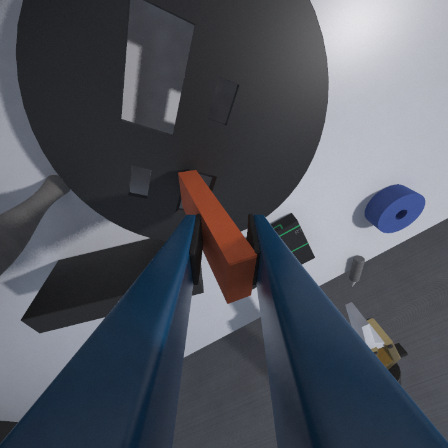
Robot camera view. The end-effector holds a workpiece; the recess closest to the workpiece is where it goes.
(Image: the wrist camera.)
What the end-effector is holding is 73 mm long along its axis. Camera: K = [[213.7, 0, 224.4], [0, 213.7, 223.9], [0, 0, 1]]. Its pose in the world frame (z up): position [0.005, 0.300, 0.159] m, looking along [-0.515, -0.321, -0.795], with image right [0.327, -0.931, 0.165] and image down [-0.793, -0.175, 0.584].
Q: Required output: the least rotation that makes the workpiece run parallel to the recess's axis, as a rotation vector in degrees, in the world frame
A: [-13, -2, 0]
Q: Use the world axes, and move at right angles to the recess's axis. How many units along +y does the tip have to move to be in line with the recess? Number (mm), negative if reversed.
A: -6
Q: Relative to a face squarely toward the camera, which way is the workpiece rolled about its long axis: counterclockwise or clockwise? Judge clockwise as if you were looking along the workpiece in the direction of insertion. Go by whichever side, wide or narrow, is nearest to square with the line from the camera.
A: Clockwise
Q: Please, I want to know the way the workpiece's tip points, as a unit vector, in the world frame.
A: [-0.04, 0.22, -0.97]
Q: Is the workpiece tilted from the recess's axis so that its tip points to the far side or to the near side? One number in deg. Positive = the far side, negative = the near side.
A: -2
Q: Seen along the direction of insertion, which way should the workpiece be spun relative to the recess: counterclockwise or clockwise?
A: It should be spun clockwise.
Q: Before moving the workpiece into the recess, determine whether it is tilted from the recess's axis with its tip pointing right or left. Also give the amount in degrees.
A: 13° left
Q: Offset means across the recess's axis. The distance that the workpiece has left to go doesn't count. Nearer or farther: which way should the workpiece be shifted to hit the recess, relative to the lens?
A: Farther
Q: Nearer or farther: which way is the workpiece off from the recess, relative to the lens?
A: Nearer
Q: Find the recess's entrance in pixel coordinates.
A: [195, 195]
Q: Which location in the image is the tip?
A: [188, 188]
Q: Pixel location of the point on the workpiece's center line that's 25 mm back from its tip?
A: [201, 210]
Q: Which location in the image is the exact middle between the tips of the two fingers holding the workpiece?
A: [224, 229]
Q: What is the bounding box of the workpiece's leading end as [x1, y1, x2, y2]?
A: [178, 170, 197, 205]
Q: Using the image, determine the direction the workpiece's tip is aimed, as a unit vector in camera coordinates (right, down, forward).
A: [-0.38, -0.58, 0.72]
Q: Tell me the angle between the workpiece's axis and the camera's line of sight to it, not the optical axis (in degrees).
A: 31
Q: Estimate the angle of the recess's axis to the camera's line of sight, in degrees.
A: 28
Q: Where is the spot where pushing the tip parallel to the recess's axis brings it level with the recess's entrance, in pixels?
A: [188, 185]
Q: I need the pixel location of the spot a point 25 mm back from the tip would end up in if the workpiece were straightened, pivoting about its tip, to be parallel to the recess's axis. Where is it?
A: [190, 210]
